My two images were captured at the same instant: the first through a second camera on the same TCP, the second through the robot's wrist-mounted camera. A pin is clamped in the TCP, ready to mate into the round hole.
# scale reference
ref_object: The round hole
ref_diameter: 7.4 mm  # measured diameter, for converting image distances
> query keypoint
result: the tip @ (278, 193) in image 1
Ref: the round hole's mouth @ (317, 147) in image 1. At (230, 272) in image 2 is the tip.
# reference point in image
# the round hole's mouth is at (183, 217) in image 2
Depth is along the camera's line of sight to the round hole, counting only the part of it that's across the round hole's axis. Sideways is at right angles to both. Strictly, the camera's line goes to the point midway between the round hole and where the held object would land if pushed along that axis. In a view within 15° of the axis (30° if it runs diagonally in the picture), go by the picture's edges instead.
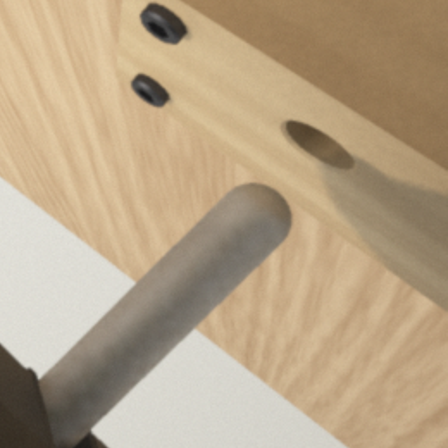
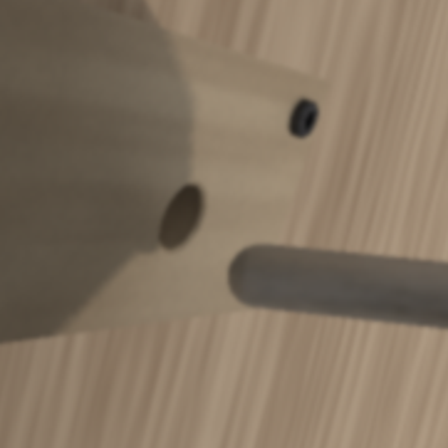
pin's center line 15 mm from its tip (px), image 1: (167, 303)
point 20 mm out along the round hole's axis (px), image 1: (194, 300)
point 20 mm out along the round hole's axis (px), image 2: (343, 279)
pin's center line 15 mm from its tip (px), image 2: (366, 286)
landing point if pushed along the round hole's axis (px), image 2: (173, 249)
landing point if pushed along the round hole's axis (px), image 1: (324, 135)
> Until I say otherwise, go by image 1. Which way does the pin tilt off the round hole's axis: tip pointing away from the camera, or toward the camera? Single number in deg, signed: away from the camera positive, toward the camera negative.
-13
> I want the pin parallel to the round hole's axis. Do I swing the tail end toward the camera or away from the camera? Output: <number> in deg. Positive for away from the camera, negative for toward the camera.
-13
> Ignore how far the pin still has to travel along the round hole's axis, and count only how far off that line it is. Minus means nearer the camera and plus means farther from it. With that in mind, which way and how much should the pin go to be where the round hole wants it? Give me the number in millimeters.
+3.5 mm
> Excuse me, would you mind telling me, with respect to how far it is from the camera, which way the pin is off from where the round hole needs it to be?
Too near the camera
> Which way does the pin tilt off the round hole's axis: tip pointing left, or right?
right
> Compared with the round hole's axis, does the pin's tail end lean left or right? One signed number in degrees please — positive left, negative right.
+6
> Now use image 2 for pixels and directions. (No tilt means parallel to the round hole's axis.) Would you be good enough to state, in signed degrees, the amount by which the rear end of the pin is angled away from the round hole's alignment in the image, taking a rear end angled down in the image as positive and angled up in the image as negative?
-14°
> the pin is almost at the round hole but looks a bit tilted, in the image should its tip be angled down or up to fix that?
its tip should be angled up.
